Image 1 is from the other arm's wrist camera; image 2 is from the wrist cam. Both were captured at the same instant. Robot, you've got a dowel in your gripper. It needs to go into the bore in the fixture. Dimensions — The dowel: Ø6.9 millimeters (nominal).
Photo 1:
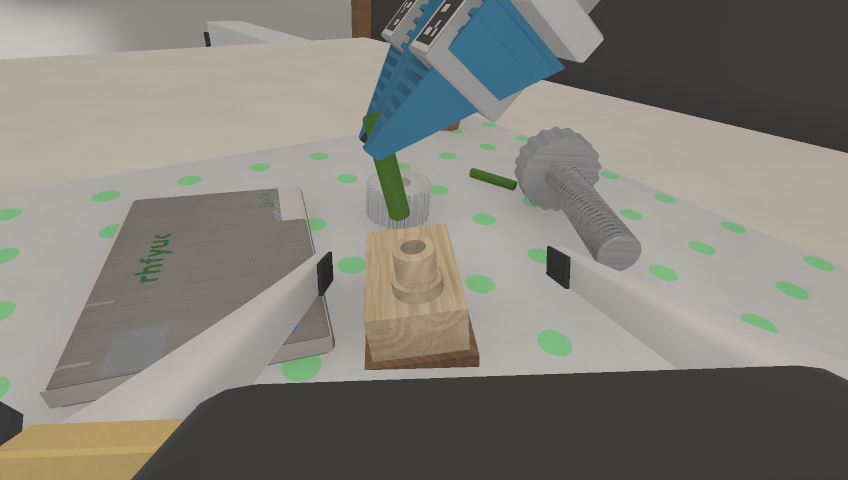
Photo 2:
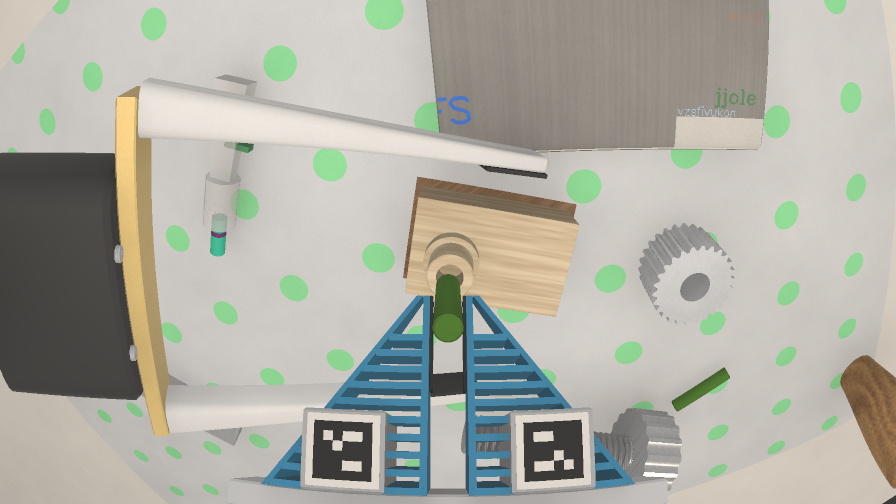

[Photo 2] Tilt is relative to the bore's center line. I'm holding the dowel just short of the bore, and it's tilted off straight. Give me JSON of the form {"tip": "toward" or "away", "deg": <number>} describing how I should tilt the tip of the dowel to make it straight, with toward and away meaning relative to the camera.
{"tip": "toward", "deg": 6}
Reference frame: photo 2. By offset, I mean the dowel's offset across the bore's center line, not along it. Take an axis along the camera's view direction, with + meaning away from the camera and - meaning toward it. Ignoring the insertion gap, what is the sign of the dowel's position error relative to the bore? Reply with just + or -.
-
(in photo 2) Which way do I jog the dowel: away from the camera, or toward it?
away
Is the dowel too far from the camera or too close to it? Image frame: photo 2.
Too close to the camera, by 3 mm.
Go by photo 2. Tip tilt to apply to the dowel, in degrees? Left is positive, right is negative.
-2°
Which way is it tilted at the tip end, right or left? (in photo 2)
left
